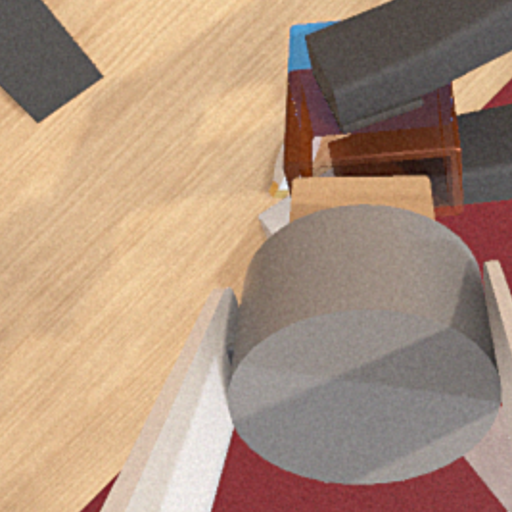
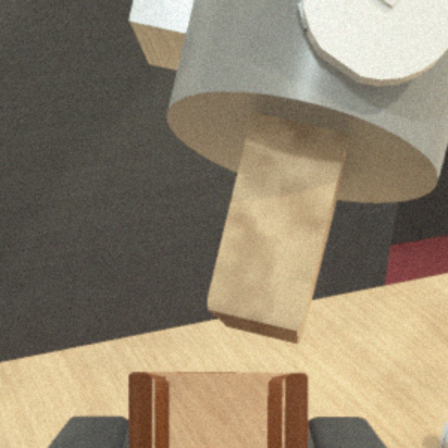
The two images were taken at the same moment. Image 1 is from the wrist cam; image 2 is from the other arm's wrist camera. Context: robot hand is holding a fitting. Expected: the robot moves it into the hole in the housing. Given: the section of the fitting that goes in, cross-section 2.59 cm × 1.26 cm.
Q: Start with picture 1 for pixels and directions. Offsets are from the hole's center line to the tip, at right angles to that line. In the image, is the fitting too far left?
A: Yes
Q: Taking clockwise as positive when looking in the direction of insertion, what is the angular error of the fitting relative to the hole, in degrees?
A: 6°
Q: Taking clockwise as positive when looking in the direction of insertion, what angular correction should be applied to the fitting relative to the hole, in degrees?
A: -6°
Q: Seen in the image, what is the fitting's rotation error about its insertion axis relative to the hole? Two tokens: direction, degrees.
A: clockwise 6
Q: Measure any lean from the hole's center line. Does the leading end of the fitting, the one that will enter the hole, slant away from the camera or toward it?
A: away
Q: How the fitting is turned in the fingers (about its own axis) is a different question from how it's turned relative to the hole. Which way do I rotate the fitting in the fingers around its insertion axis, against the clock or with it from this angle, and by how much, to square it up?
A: Against the clock, 6°
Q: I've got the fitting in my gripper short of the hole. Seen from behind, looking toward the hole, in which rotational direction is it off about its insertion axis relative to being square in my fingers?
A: Clockwise
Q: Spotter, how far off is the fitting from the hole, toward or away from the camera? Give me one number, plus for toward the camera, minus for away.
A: +5 mm
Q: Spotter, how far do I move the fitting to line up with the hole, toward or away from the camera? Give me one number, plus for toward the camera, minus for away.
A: -5 mm
